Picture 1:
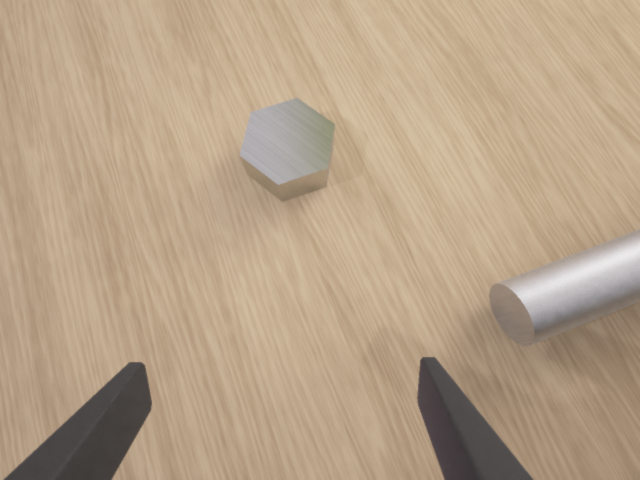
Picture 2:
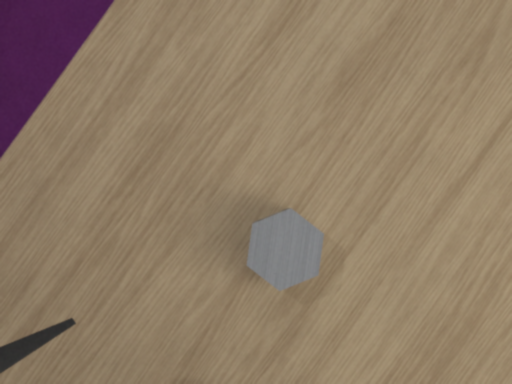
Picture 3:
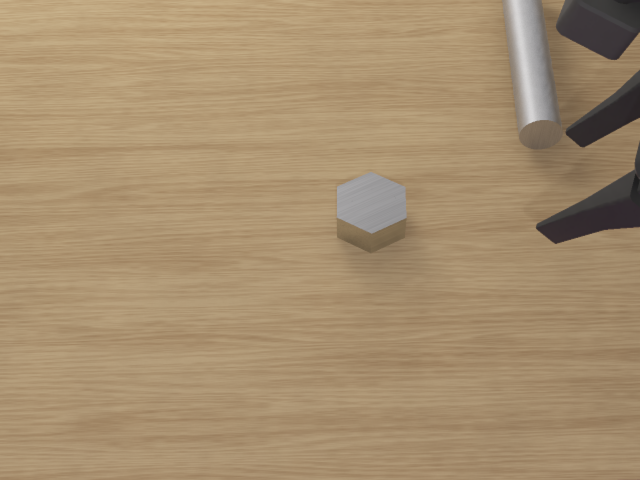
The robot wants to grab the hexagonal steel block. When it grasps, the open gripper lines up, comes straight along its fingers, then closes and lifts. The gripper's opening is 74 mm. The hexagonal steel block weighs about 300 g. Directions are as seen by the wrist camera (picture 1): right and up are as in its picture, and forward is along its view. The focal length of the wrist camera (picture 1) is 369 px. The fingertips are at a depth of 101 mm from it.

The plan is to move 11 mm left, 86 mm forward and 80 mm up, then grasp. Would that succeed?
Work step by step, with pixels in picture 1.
Open fingertips: [206, 160] and [352, 157]
Their height above the table: 21 mm
Way in: clear.
The fingers overlap it by 6 mm from their tips.
They meet a corner or a slope.
That's too steep for friction to hold.
Answer: No.
